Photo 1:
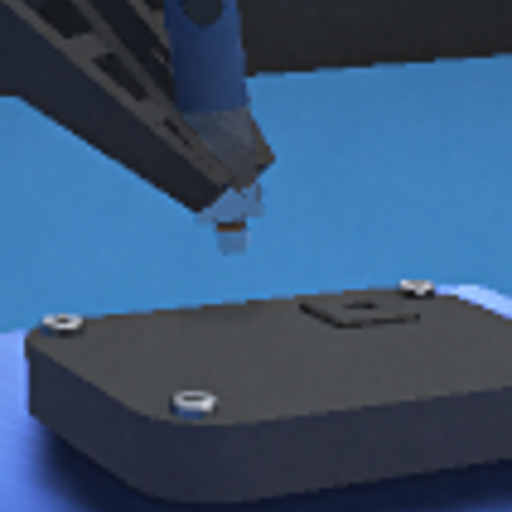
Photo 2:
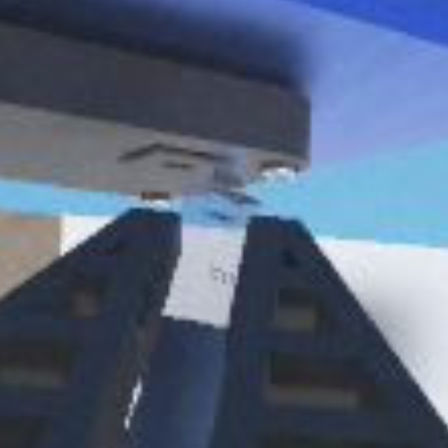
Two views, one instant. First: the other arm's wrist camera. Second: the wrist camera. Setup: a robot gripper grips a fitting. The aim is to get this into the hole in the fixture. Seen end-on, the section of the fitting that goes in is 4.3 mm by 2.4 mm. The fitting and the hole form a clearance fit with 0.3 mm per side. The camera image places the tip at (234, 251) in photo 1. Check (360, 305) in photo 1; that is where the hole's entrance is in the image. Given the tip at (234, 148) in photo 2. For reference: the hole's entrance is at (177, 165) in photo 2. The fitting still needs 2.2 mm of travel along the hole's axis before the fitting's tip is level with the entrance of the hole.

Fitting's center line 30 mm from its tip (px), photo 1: (202, 24)
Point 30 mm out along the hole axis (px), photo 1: (370, 64)
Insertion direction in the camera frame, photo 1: [-0.07, 0.92, 0.38]
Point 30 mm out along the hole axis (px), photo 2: (165, 397)
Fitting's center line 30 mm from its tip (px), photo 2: (176, 422)
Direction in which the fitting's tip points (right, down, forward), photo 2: [0.18, -0.95, 0.26]
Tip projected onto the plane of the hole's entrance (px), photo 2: (235, 129)
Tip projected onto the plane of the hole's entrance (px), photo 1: (234, 268)
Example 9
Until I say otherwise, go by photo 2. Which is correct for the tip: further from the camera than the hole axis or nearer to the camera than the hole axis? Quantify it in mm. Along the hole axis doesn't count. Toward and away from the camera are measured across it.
Nearer, 22.6 mm
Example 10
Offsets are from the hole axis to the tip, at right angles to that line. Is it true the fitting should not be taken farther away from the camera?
No
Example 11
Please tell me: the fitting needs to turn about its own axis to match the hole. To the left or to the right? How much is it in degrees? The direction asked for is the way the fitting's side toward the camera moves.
Hard to tell from this view: somewhere between 27 deg left and 10 deg right. I'd look again from closer, or from another side.
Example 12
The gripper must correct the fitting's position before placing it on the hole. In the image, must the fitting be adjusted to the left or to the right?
To the left
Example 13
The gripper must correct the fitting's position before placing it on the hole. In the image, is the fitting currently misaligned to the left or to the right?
To the right
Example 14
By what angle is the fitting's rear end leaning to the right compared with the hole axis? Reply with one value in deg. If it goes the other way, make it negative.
-9
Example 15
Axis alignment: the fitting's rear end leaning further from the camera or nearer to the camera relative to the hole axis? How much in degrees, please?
Nearer, 5 deg
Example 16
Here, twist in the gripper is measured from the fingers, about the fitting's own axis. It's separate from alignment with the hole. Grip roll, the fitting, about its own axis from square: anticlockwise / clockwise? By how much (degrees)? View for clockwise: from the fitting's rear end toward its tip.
Hard to tell from this view: somewhere between 27 deg anticlockwise and 64 deg anticlockwise. I'd look again from closer, or from another side.
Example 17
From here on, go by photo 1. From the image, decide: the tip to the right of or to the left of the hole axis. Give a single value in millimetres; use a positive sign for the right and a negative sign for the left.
-16.4
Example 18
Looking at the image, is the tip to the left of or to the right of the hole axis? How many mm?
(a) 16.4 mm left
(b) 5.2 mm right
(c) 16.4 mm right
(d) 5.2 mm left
a
